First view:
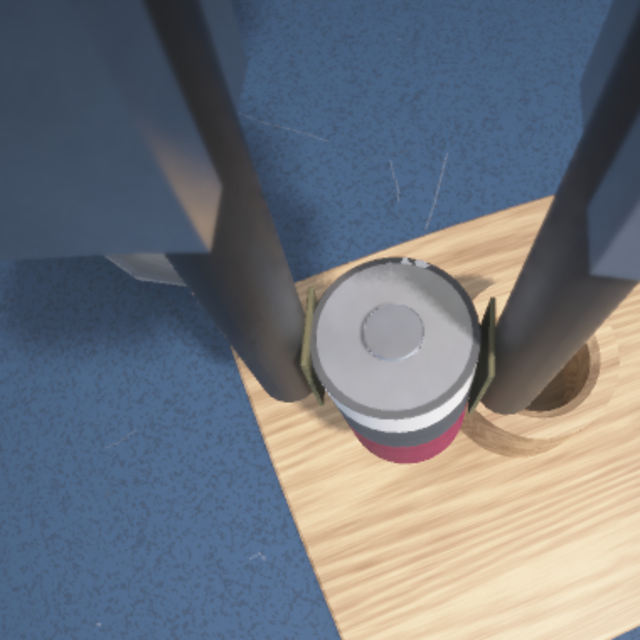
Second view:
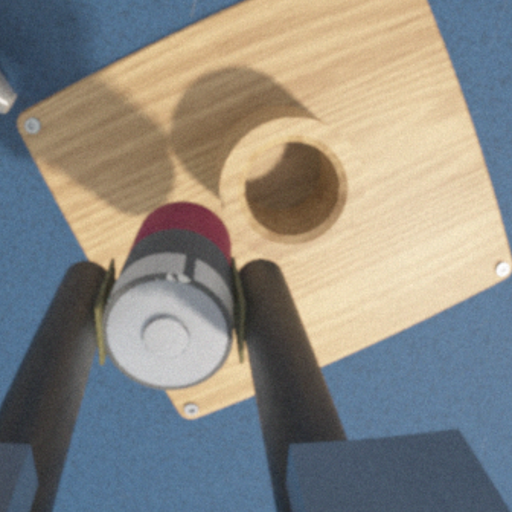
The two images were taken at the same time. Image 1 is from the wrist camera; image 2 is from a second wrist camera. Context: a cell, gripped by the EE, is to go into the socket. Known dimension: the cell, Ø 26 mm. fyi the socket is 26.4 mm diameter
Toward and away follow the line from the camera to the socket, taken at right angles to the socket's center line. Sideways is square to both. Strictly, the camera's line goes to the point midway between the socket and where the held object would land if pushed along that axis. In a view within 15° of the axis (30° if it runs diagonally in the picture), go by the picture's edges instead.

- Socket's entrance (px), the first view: (538, 354)
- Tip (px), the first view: (406, 406)
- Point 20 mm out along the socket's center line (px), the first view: (557, 326)
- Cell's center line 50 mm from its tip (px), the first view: (393, 334)
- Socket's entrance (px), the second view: (293, 191)
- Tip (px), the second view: (183, 246)
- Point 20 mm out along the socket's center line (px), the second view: (306, 212)
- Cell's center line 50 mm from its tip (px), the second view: (166, 335)
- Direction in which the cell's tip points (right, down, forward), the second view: [0.03, -0.29, 0.96]
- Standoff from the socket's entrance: 2 mm
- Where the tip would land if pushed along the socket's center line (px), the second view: (183, 244)
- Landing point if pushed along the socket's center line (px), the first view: (406, 408)
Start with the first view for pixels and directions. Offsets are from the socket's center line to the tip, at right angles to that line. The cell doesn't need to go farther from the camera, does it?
Yes, it does.
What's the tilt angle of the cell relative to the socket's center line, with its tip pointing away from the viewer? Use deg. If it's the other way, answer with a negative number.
1
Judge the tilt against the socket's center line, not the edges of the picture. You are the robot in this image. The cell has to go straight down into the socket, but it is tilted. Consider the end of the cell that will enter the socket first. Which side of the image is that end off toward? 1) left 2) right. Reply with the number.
2
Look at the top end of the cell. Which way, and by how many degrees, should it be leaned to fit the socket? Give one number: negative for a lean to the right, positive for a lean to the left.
-2°
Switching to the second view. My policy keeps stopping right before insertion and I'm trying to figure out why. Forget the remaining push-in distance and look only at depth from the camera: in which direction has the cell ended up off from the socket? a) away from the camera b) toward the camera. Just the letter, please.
a
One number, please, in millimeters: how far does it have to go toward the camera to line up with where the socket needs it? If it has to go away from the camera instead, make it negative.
+8 mm
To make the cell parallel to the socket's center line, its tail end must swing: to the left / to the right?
Right
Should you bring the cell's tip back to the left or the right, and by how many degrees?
The left, 2°
